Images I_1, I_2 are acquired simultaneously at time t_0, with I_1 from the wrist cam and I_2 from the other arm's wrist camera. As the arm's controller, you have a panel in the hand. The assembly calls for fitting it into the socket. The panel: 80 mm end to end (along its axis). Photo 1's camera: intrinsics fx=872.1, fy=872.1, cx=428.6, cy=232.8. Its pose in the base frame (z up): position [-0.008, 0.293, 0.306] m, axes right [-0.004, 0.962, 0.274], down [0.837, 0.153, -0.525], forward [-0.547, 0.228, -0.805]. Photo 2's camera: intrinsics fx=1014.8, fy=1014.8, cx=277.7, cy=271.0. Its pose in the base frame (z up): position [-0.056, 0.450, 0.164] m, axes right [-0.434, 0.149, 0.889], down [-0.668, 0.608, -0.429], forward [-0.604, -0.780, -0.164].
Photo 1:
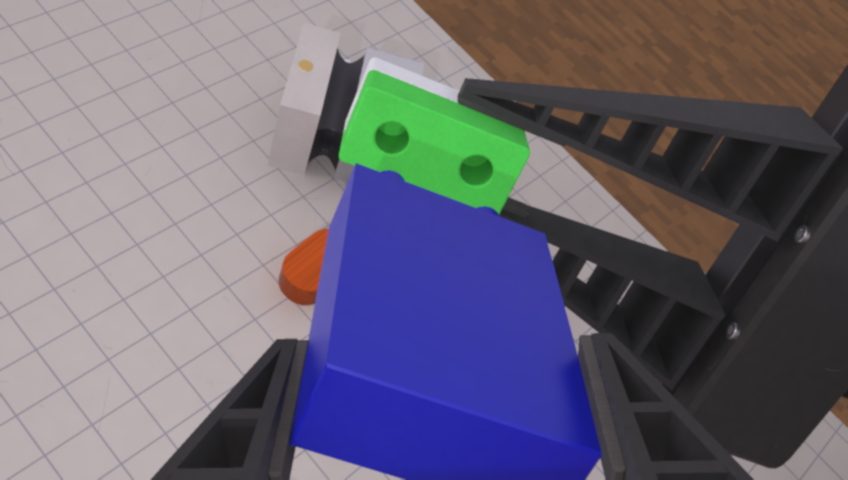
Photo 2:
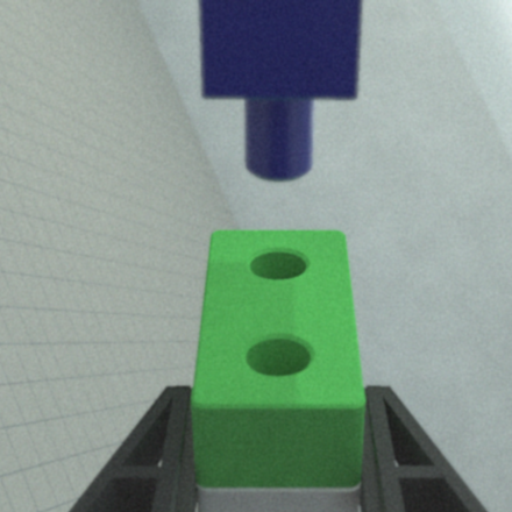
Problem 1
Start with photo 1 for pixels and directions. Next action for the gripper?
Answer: It's lined up and straight, so slide it straight in.
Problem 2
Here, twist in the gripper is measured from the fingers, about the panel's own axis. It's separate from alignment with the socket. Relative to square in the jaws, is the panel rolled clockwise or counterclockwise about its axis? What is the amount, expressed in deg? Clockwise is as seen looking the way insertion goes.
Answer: clockwise, 24 degrees
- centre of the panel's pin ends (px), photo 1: (436, 203)
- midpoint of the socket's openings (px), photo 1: (434, 155)
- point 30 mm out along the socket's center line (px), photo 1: (436, 210)
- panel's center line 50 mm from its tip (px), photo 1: (442, 330)
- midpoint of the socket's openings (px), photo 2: (278, 305)
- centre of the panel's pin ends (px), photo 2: (278, 129)
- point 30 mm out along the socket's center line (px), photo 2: (278, 105)
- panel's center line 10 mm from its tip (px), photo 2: (279, 53)
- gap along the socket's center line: 26.7 mm
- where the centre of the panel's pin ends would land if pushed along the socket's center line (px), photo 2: (278, 305)
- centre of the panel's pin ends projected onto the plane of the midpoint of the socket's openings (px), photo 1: (434, 155)
